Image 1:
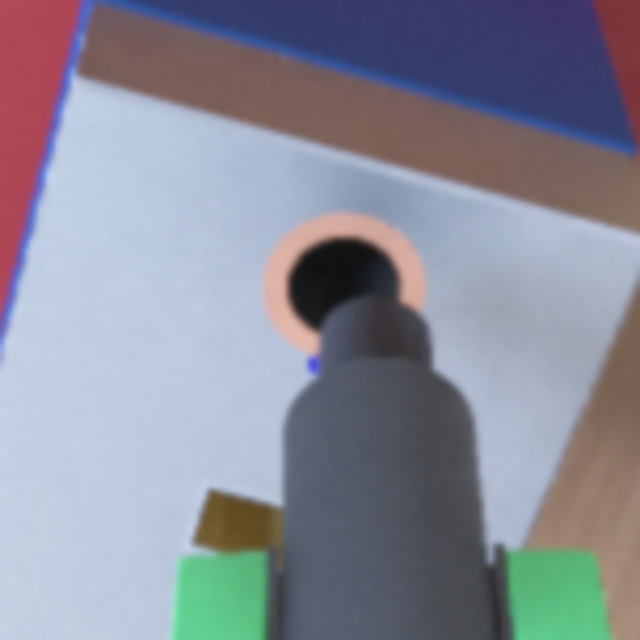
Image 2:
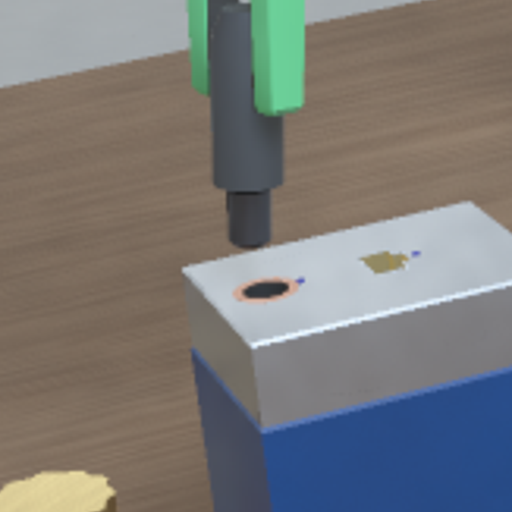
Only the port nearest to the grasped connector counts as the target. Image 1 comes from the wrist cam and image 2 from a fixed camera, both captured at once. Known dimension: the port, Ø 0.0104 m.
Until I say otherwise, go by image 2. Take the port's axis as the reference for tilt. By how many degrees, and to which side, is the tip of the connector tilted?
6° to the left
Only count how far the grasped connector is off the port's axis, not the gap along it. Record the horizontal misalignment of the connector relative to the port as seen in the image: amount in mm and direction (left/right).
2.1 mm left
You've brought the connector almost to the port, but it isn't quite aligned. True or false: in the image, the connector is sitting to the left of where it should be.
True
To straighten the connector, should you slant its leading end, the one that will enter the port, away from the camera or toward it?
away
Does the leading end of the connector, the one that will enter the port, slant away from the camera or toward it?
toward
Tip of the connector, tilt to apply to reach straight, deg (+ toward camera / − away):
-4°
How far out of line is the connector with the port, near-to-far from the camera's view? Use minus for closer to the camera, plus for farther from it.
+1.6 mm
